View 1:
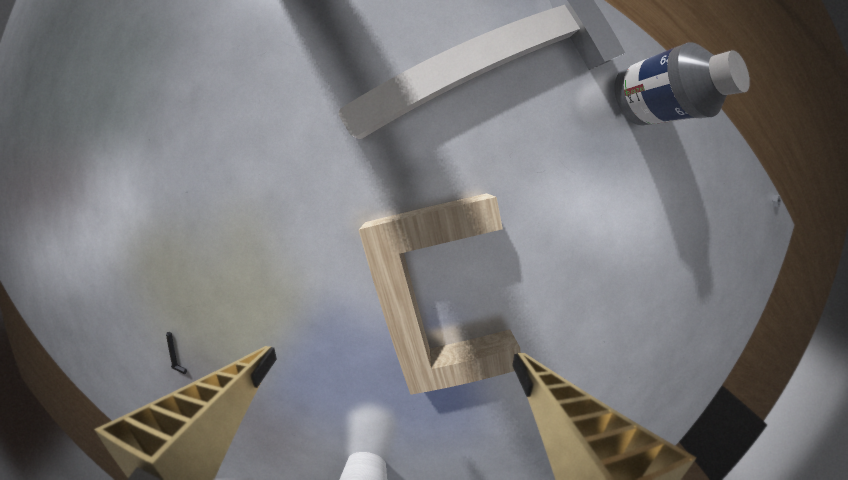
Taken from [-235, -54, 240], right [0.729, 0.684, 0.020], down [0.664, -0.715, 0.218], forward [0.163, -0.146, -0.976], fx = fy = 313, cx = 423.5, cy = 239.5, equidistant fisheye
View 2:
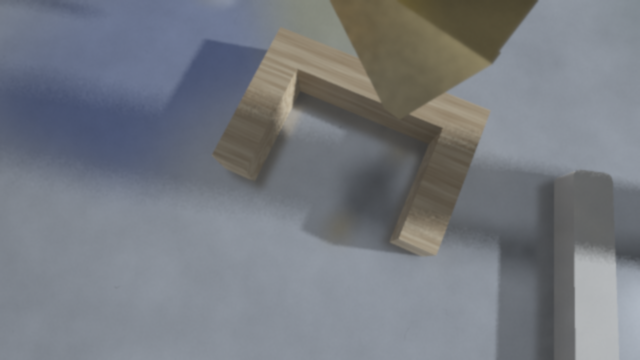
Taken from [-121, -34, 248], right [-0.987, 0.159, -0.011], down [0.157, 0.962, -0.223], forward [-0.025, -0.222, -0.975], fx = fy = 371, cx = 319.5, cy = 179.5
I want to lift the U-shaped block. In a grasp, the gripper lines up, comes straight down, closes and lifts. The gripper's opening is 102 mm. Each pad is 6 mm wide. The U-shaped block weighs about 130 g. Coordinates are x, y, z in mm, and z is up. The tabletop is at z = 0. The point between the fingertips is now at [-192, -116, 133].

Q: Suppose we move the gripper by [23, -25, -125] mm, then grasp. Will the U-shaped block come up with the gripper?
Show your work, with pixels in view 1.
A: Open fingertips: [342, 306] and [466, 309]
Their height above the table: 8 mm
Way in: clear.
The fingers overlap it by 24 mm from their tips.
Width at the pads: 24 mm
Once gripped, the pads press on it about 15° from head-on.
Weight: about 130 g
Center of mass: [432, 304], 24 mm horizontally from the middle of where it's gripped
The pads can hold that.
Answer: Yes
